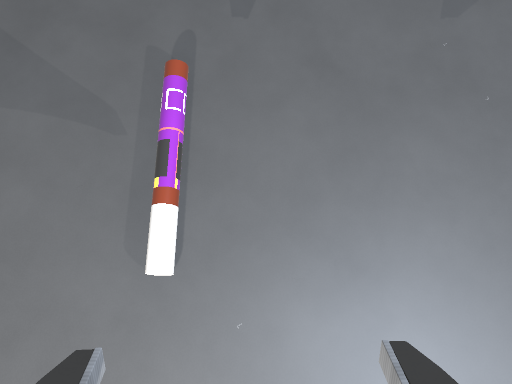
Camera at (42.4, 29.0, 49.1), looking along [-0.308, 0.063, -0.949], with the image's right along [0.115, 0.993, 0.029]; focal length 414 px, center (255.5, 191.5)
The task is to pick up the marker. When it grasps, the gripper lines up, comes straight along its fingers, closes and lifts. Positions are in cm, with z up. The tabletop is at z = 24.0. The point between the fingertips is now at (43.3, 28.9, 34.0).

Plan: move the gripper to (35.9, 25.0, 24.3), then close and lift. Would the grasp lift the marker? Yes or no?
Yes
